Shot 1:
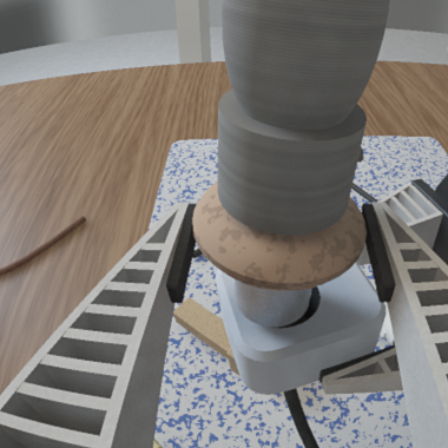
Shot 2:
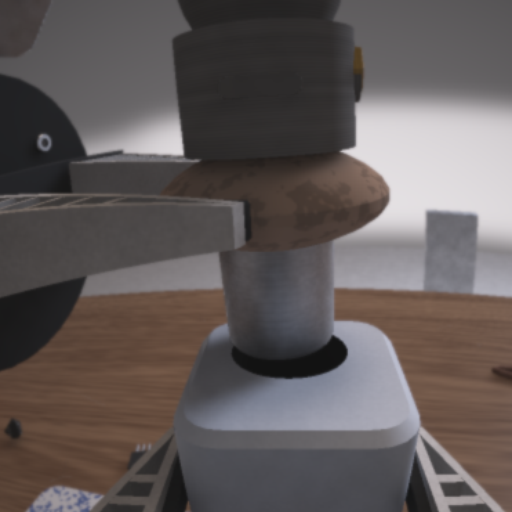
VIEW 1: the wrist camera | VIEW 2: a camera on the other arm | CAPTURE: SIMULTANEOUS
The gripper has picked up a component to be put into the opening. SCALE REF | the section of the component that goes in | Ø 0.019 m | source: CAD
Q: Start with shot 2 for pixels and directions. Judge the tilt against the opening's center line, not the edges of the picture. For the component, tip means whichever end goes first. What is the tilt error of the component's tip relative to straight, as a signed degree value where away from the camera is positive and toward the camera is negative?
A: +5°

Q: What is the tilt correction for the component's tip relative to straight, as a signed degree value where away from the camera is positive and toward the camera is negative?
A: -5°

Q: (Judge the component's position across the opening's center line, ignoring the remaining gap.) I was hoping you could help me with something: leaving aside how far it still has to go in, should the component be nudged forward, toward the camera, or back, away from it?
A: forward

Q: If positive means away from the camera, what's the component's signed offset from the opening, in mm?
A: +3.0 mm

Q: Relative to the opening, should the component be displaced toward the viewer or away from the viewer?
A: Toward the viewer

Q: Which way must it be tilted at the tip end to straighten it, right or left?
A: left

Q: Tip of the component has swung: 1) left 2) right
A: 2

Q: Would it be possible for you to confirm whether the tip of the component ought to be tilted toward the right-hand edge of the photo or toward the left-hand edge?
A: It ought to be tilted toward the left-hand edge.

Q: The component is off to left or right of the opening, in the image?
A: Left

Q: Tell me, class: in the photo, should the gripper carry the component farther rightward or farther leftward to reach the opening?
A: It should carry it farther rightward.
